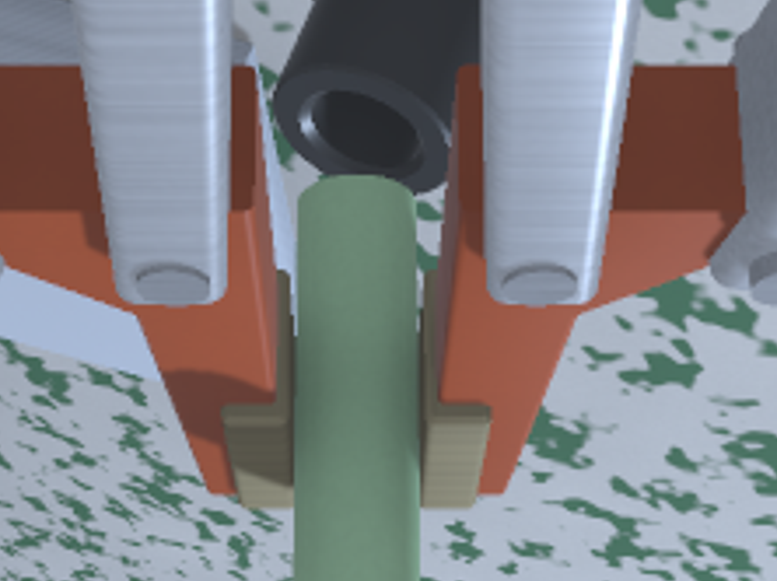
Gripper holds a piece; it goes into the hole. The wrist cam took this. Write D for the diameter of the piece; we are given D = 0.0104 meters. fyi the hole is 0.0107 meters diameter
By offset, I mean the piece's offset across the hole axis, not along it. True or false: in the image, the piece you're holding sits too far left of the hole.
False

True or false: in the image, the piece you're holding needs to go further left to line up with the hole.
True

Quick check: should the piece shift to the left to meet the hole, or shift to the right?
It should shift to the left.

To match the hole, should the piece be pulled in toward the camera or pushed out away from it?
Pushed out

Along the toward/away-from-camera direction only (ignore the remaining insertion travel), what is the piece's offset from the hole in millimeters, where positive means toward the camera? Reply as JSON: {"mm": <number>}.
{"mm": 4.8}

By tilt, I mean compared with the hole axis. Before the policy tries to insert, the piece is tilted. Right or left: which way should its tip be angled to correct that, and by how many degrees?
Right, 20 degrees

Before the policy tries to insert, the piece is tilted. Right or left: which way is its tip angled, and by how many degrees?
Left, 20 degrees
